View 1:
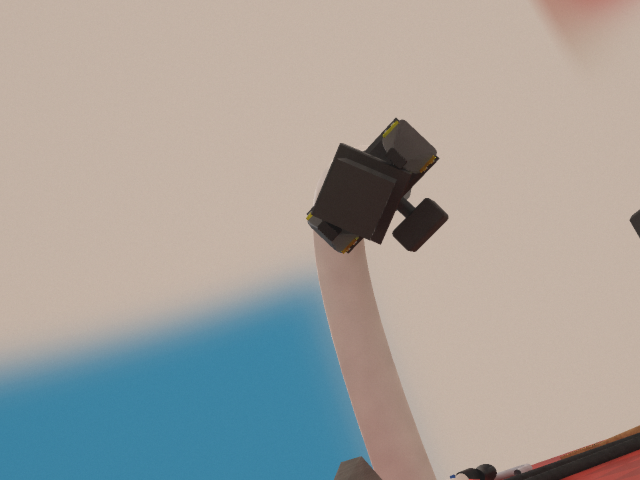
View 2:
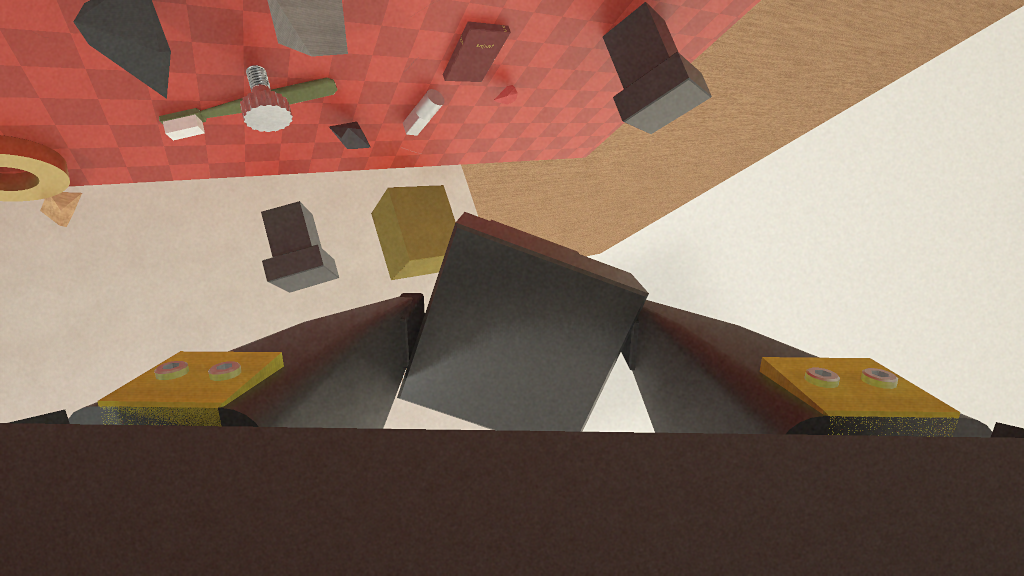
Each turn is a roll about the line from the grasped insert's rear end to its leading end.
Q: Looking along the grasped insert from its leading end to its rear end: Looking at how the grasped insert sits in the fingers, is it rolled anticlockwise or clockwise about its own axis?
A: anticlockwise
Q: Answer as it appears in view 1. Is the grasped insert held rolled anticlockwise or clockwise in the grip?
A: anticlockwise
